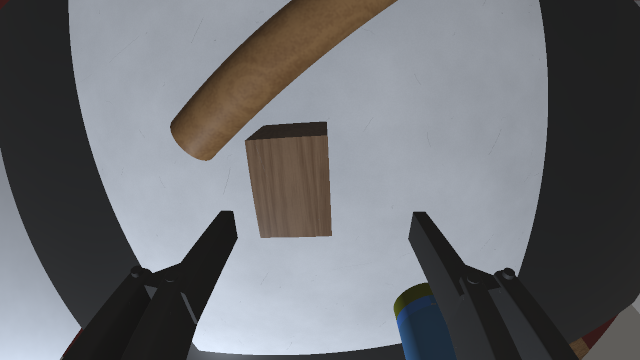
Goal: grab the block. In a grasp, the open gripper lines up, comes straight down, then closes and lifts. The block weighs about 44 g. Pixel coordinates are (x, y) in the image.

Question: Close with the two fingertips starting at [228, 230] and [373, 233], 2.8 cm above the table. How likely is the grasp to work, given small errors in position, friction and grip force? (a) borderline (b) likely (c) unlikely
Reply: a
